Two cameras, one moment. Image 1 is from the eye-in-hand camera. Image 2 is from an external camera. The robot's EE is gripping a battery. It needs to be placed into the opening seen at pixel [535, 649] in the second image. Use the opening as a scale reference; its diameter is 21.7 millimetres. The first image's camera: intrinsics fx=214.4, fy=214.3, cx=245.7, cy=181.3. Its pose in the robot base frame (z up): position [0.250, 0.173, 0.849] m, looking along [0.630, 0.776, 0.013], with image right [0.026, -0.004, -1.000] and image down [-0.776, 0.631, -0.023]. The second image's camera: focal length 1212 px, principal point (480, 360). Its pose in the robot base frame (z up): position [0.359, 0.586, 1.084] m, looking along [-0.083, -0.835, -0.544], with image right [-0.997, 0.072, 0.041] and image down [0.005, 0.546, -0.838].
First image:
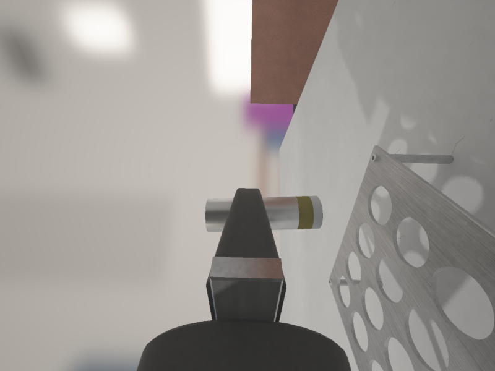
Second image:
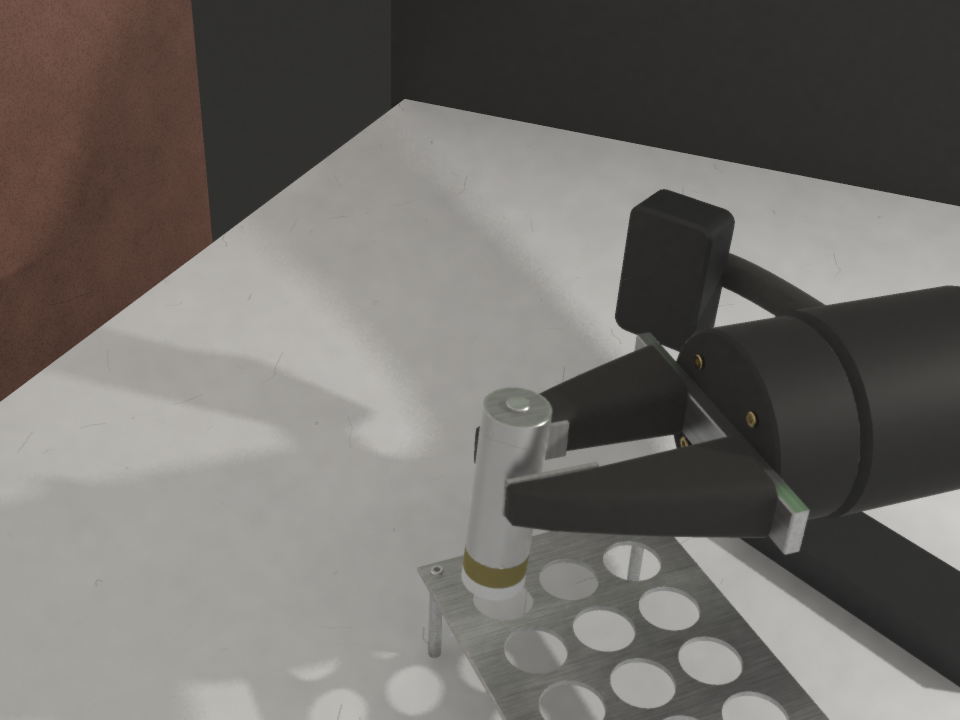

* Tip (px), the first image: (317, 212)
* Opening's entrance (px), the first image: (364, 239)
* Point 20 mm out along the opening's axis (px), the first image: (331, 238)
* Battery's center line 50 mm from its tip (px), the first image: (239, 214)
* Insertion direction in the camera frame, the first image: [1.00, 0.02, -0.01]
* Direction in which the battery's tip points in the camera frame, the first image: [1.00, -0.03, 0.02]
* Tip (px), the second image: (492, 578)
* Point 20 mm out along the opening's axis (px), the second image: (539, 606)
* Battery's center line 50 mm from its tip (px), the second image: (510, 459)
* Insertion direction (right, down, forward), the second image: [-0.04, 0.84, 0.54]
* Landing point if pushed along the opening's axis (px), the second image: (489, 638)
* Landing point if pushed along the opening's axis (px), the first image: (360, 213)

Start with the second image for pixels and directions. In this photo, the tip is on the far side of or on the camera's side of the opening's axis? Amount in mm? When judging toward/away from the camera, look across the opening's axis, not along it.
Far side, 3 mm

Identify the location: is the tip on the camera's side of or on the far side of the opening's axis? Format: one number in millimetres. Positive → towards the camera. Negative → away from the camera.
-3

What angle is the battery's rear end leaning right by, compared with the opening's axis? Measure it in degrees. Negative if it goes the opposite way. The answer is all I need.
+3

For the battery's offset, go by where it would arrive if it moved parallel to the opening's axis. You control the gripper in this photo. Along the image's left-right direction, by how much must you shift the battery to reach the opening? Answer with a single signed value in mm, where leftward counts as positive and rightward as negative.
-16 mm

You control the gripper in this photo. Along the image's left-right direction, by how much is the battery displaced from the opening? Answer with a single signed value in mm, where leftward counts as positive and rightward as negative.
+16 mm
